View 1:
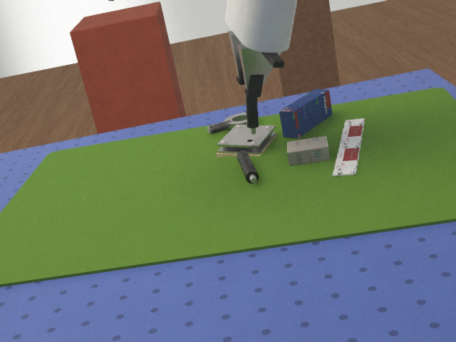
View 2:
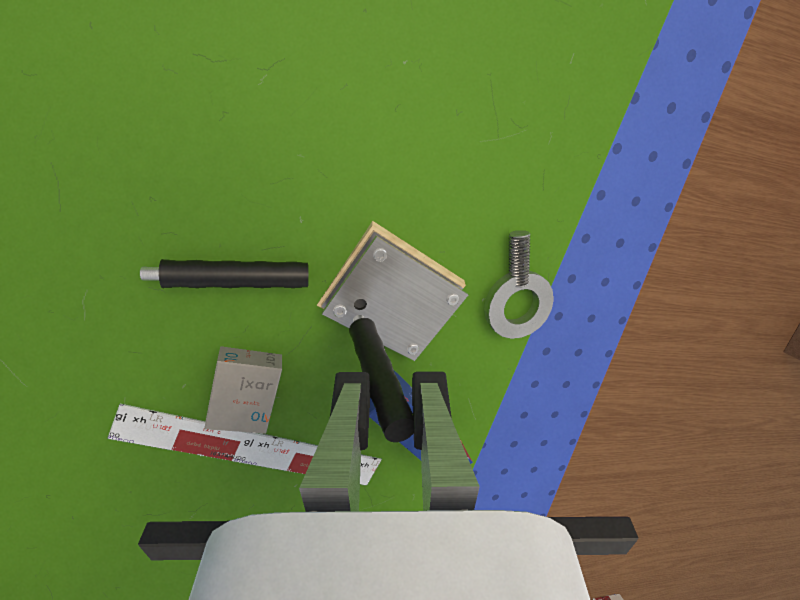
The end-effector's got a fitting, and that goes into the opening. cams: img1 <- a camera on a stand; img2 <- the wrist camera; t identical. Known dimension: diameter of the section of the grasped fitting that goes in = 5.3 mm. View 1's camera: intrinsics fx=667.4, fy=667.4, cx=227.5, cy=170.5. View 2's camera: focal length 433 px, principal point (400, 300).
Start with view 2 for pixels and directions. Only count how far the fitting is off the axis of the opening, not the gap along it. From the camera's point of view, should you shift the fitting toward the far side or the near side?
The near side

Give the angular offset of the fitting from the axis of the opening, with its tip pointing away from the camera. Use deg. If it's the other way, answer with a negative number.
-5

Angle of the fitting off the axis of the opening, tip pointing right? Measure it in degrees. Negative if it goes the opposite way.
-4
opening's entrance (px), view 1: (249, 140)
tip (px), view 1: (253, 133)
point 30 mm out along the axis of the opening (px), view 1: (246, 110)
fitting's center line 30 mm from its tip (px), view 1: (251, 102)
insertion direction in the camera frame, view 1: [0.11, 0.91, 0.40]
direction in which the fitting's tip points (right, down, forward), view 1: [0.06, 0.95, 0.32]
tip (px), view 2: (358, 319)
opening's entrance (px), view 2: (360, 304)
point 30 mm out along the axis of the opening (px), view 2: (370, 341)
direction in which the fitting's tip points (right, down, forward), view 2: [-0.29, -0.52, 0.81]
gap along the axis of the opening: 6.9 mm
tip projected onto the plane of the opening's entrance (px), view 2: (356, 311)
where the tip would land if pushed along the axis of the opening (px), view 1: (253, 140)

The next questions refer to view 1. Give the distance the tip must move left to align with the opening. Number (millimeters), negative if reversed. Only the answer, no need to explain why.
+3.8

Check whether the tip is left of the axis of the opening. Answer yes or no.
no

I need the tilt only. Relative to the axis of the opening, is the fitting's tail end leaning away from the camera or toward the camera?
away
